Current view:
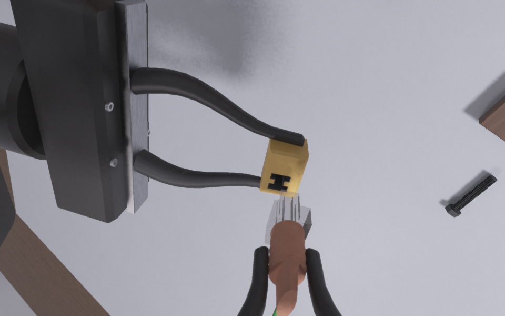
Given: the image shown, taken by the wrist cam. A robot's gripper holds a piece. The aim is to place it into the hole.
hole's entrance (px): (279, 182)
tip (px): (287, 198)
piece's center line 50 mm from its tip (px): (286, 285)
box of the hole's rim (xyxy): [268, 173, 289, 191]
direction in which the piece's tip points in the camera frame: [0.11, -0.51, 0.85]
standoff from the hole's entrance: 0.011 m
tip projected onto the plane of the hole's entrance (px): (287, 185)
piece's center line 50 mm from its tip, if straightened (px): (288, 288)
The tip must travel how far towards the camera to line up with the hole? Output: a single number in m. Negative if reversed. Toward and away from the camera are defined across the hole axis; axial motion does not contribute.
0.001
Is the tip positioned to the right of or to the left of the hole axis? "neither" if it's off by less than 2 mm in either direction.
right
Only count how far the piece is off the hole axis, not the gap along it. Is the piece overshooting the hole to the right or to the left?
right
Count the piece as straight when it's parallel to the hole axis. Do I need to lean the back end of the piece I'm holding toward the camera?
No.
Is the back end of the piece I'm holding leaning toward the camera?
Yes.
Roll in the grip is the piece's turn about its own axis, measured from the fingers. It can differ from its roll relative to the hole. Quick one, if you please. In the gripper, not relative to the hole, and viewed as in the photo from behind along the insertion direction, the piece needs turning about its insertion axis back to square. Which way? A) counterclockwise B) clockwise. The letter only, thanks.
A
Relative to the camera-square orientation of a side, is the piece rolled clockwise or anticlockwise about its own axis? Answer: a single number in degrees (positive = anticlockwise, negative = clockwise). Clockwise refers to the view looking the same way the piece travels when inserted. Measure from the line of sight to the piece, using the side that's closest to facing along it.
-14
